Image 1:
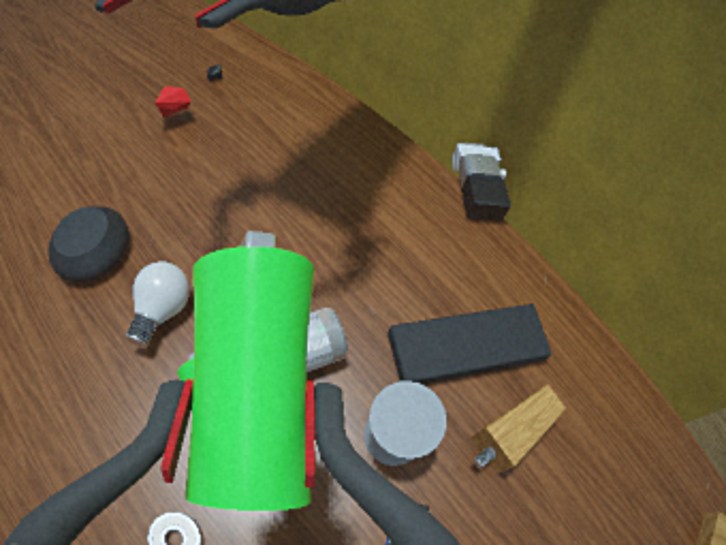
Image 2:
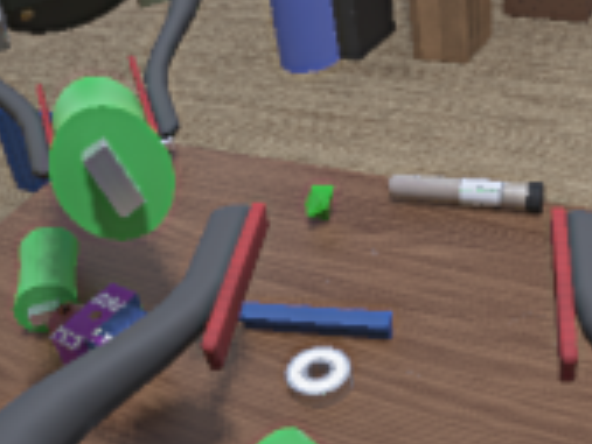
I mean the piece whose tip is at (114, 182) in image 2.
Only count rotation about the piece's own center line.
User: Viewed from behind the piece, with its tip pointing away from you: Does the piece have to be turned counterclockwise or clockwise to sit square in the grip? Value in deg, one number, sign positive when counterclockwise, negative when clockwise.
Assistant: 17
